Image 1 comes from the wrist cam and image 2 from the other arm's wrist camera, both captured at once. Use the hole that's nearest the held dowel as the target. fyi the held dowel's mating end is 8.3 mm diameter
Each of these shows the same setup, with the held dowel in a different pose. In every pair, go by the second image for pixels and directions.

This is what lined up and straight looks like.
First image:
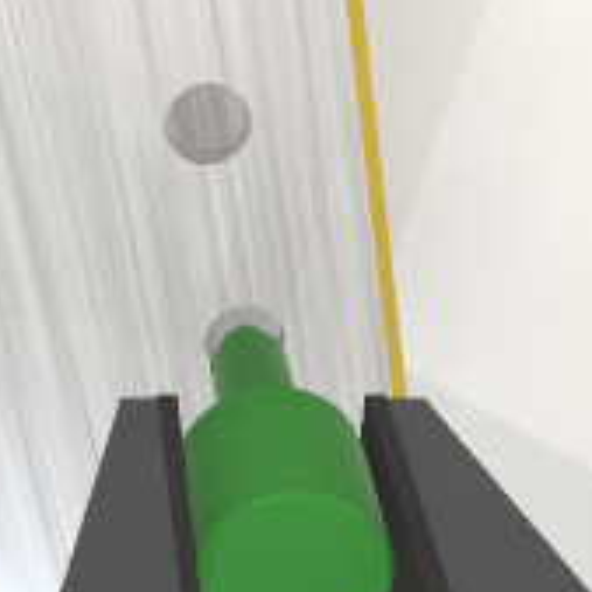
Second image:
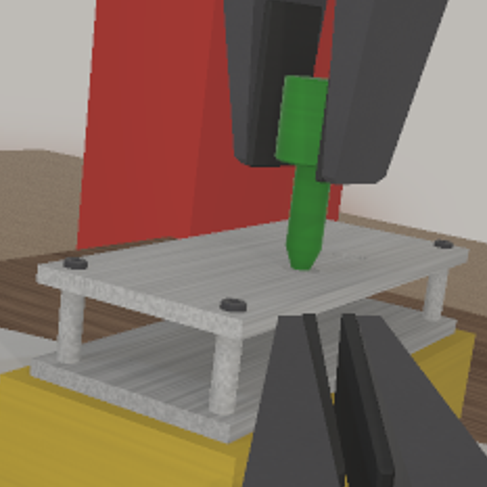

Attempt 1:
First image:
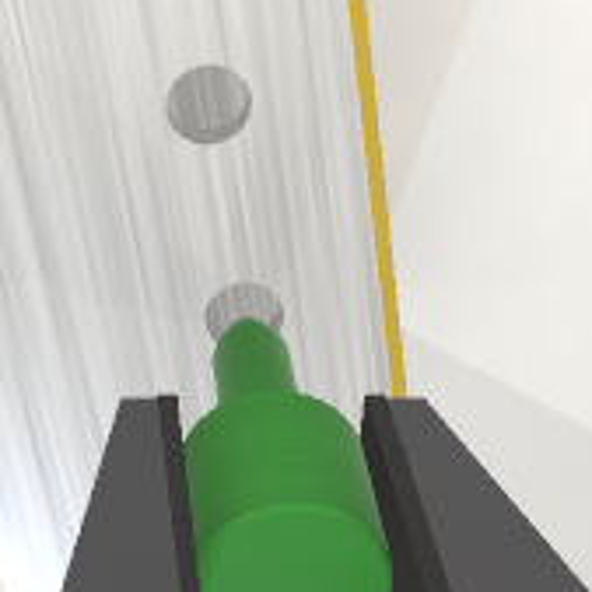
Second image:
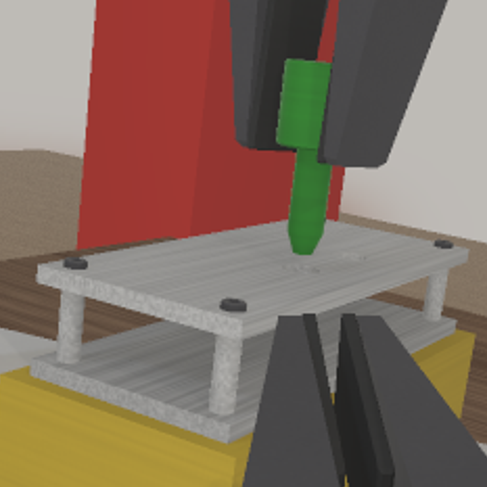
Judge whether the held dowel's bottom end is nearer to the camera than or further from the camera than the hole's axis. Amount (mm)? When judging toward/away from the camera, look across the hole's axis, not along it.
0.0 mm
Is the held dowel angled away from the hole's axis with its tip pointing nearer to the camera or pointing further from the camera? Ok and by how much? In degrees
0°
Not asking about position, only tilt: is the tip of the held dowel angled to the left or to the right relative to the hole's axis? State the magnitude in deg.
0°
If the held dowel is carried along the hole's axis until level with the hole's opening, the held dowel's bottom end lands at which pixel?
[300, 269]
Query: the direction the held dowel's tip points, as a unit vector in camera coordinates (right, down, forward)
[-0.10, 0.96, 0.25]

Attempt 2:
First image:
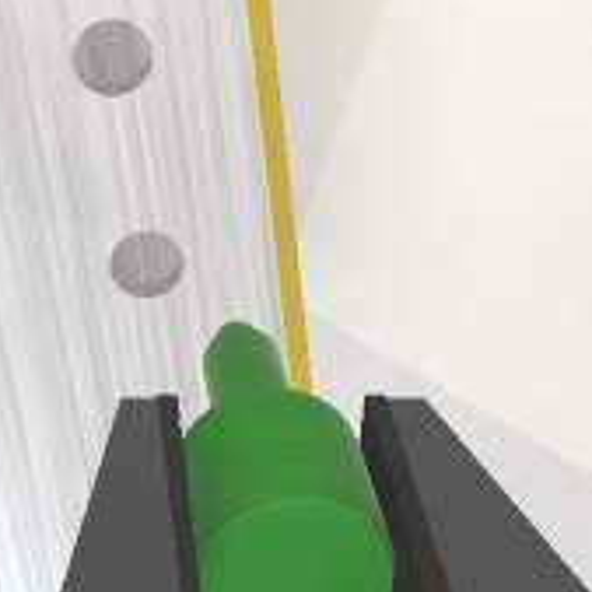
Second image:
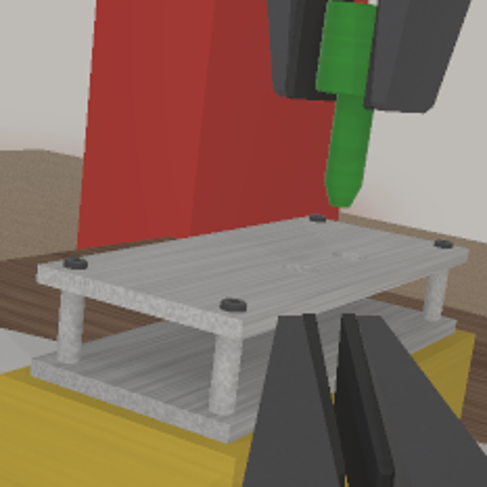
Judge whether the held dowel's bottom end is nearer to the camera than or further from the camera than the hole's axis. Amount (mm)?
nearer, 5.7 mm
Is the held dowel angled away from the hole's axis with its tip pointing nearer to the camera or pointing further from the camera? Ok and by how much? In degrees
further, 1°
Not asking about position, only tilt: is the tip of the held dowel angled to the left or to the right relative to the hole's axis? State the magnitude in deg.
0°
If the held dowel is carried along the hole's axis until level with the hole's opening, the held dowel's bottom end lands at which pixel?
[329, 278]
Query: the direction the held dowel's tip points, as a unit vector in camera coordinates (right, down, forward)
[-0.11, 0.95, 0.28]

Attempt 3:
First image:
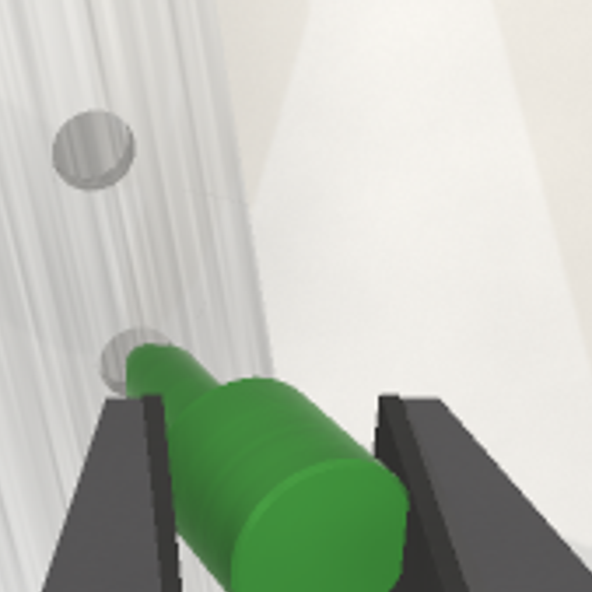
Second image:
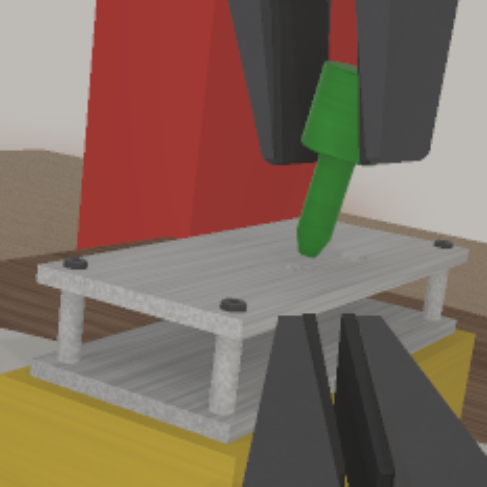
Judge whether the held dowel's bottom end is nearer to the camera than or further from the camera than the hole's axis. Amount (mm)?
further, 1.4 mm
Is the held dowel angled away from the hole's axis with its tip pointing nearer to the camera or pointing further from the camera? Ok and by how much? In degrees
further, 4°
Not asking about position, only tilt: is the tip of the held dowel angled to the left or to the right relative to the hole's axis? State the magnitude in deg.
left, 10°
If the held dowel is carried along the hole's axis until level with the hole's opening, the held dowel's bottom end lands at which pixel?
[305, 268]
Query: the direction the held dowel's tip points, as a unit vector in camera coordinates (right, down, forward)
[-0.26, 0.91, 0.34]

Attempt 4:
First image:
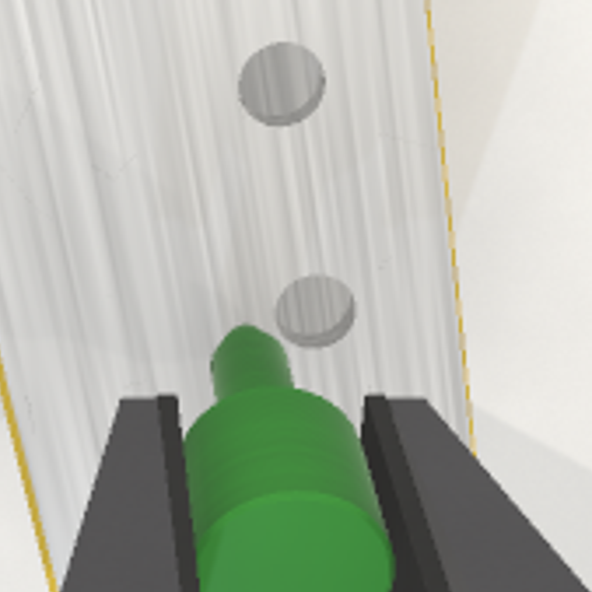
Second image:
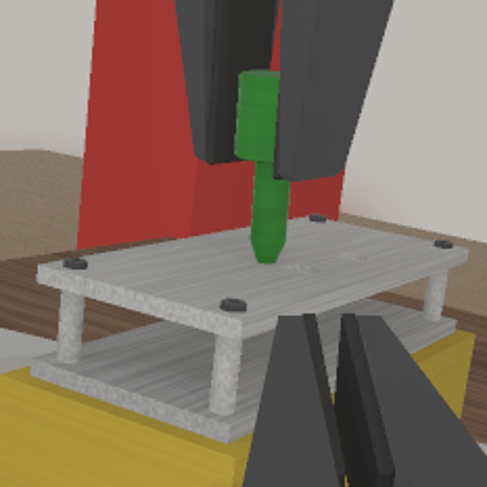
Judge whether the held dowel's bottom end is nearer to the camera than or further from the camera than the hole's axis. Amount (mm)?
further, 2.1 mm
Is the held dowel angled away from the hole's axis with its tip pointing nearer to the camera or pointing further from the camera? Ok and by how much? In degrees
further, 3°
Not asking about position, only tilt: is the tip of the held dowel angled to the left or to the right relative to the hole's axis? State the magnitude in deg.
right, 3°
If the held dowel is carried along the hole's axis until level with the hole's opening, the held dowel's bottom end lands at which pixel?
[266, 262]
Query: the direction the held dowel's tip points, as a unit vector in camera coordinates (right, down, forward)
[-0.05, 0.95, 0.31]

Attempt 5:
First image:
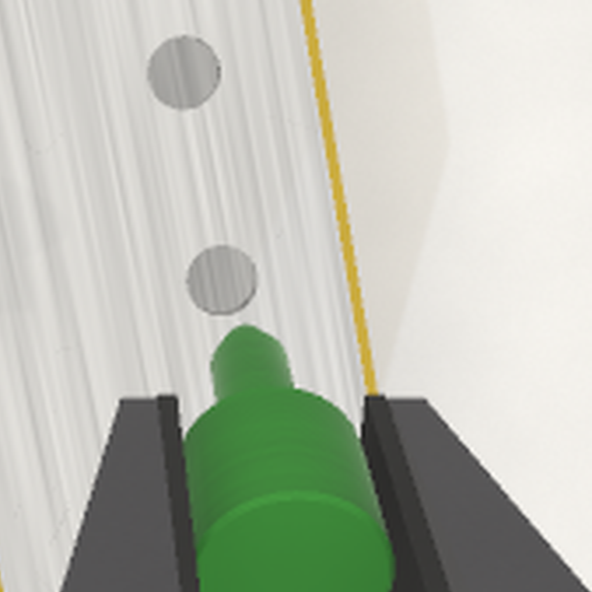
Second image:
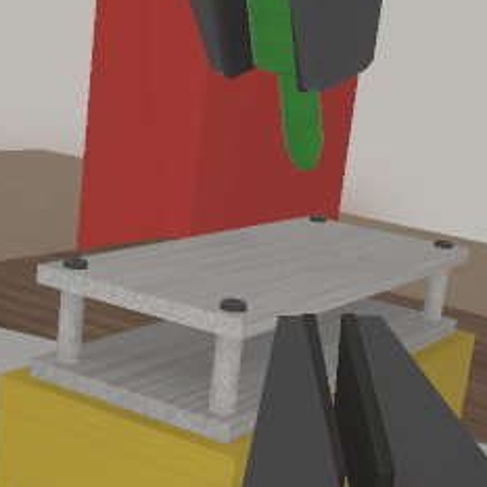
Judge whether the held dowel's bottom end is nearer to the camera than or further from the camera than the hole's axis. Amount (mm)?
nearer, 3.8 mm
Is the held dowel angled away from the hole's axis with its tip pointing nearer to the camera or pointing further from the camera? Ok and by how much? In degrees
further, 17°
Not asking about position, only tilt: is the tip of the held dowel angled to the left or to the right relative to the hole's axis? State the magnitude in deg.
right, 11°
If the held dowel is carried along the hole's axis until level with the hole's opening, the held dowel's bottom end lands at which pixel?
[291, 271]
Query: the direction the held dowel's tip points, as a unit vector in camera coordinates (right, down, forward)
[0.13, 0.85, 0.50]
